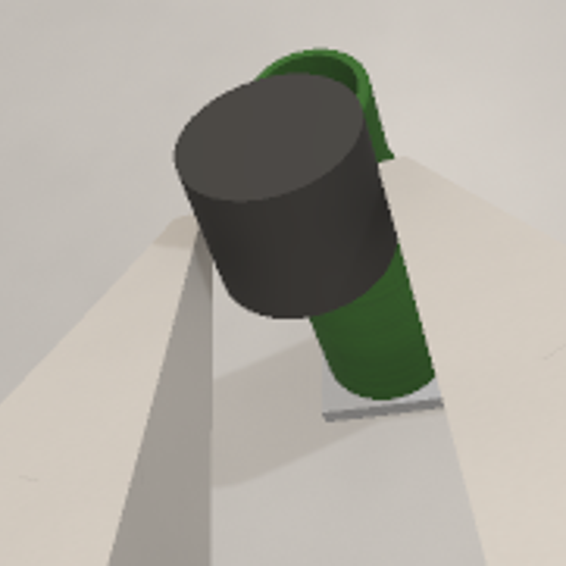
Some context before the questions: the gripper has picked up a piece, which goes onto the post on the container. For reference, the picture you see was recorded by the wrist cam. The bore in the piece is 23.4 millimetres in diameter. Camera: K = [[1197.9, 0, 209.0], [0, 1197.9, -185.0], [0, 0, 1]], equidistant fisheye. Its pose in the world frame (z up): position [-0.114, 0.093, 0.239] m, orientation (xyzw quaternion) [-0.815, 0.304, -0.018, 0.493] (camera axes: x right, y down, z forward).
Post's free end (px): (306, 93)
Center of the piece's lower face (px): (308, 253)
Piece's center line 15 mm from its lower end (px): (283, 181)
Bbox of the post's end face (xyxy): [246, 49, 367, 140]
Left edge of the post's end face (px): (247, 113)
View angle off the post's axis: 45°
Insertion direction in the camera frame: [0.27, 0.81, 0.51]
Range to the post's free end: 21.0 cm
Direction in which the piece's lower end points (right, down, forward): [0.28, 0.88, 0.37]
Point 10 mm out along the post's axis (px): (293, 53)
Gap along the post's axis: 3 mm
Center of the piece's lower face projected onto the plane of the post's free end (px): (313, 265)
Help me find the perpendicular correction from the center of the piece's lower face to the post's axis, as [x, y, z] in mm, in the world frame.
[20.6, 30.7, 0.0]
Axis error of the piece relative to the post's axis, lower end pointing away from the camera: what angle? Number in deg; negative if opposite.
-9
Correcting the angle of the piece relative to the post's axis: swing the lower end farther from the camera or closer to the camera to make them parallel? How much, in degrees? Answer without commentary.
9° farther
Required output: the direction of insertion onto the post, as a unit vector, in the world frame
[0.00, 0.00, -1.00]
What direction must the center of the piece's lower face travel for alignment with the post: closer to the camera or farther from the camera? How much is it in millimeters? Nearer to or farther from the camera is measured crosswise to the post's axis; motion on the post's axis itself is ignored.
36 mm farther
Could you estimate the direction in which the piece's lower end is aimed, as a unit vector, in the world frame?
[-0.07, -0.14, -0.99]
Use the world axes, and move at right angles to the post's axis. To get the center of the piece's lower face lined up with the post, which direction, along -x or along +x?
+x
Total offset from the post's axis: 37 mm
